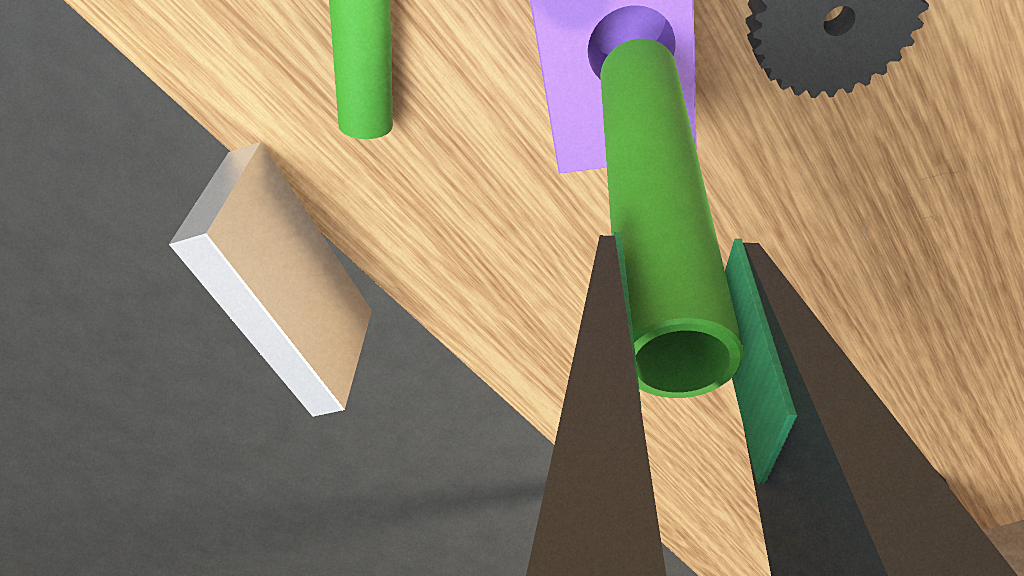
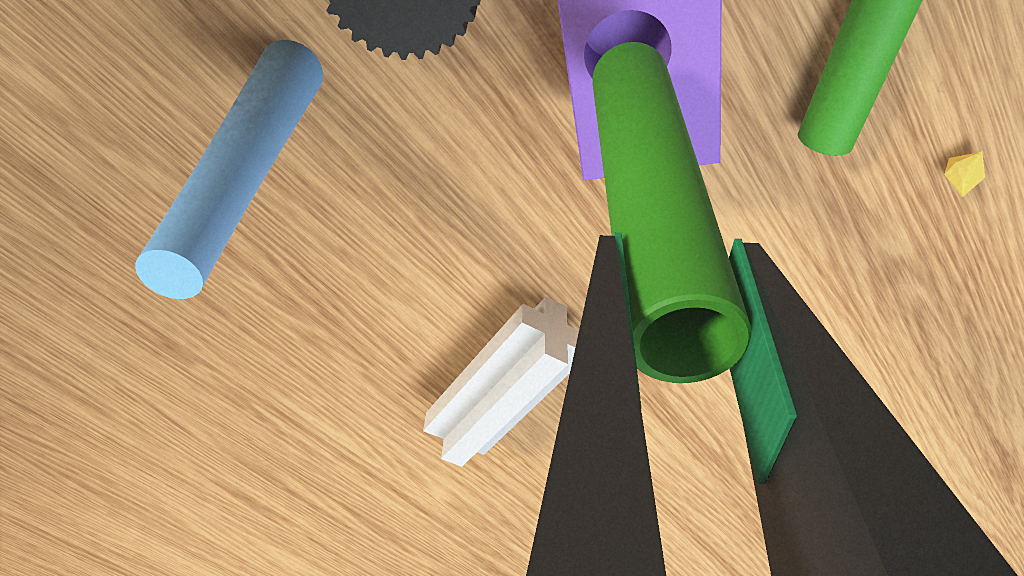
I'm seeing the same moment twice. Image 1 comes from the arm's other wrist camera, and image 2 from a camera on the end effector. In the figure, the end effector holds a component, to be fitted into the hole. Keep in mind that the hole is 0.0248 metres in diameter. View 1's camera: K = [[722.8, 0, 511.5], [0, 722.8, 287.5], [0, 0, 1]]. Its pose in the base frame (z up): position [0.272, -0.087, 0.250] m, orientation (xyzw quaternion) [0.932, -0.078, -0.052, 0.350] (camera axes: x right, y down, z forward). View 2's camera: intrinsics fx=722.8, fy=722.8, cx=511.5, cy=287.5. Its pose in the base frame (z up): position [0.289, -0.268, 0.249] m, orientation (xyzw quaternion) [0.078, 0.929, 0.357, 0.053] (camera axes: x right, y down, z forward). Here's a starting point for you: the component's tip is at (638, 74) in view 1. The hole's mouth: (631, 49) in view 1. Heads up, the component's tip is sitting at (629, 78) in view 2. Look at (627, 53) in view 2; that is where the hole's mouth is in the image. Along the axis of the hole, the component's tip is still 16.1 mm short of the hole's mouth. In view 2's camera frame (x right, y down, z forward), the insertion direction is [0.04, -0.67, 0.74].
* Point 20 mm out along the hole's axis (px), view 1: (637, 80)
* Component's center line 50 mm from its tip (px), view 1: (654, 183)
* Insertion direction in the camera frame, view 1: [0.04, -0.66, 0.75]
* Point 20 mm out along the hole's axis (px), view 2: (633, 86)
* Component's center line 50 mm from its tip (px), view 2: (651, 176)
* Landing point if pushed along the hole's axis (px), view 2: (625, 52)
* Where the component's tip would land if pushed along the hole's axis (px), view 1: (633, 49)
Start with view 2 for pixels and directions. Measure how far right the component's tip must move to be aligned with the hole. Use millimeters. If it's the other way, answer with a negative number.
0.5
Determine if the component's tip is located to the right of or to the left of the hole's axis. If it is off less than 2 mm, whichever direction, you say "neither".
neither
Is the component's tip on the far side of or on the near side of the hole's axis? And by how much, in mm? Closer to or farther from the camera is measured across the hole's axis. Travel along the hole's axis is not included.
Near side, 0.3 mm
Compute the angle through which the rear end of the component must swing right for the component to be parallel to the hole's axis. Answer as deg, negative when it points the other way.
-1
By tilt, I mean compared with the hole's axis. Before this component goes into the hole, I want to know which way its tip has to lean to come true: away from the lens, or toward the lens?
Toward the lens
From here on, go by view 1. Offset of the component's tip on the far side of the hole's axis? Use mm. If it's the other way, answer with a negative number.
0.3
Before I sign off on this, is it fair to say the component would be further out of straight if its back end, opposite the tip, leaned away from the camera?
Yes
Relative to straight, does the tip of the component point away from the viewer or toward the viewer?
toward
